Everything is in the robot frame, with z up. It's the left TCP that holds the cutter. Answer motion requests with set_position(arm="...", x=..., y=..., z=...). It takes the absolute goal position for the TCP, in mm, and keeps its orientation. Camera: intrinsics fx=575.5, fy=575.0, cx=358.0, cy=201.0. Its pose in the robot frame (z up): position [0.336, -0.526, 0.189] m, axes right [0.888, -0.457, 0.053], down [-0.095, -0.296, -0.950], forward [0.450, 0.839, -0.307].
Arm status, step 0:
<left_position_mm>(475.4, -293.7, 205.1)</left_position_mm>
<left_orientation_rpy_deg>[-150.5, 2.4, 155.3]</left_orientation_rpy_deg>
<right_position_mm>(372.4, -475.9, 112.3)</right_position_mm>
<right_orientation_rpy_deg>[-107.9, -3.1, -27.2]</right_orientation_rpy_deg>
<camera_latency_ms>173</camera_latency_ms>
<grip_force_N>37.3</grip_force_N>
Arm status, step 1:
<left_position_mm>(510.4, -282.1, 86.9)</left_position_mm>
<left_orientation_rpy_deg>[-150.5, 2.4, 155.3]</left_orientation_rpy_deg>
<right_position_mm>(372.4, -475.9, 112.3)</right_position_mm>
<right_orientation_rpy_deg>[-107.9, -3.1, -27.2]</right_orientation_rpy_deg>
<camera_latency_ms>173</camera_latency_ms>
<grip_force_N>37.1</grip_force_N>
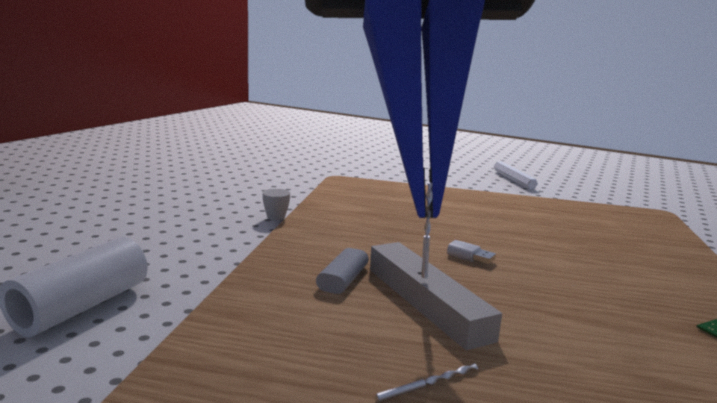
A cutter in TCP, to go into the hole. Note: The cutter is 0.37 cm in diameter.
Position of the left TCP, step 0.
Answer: (475.4, -293.7, 205.1)
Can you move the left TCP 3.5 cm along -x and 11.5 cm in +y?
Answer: set_position(arm="left", x=475.4, y=-167.1, z=86.9)
